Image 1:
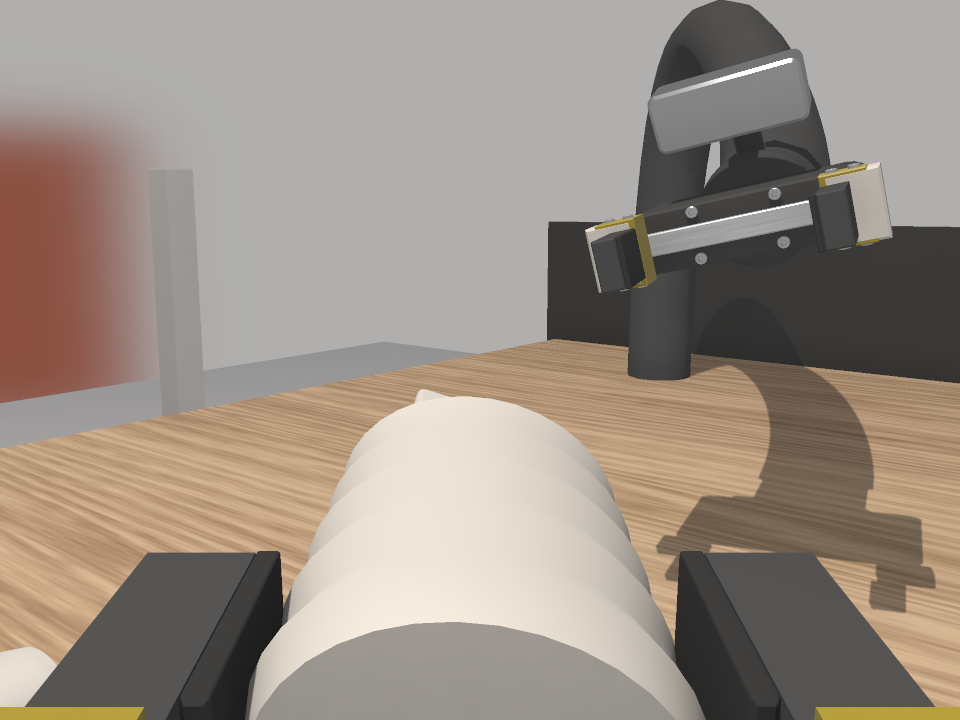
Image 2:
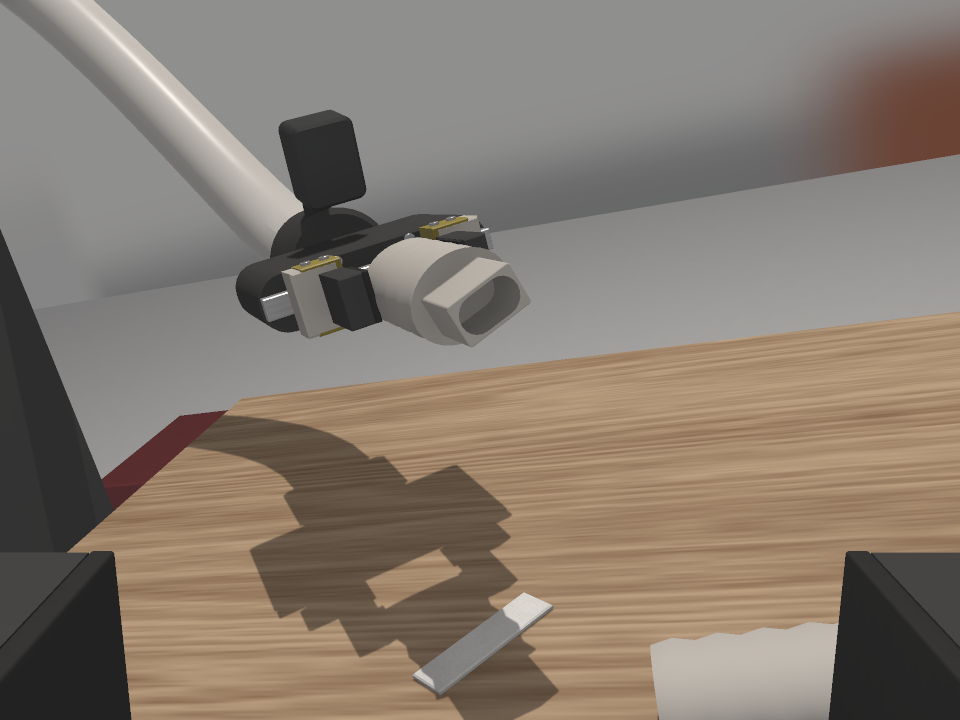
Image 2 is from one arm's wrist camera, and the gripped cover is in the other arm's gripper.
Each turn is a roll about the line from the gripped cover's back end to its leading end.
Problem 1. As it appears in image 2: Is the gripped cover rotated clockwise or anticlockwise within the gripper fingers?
Anticlockwise
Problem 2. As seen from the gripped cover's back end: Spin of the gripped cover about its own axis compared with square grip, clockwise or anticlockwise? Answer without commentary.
Clockwise
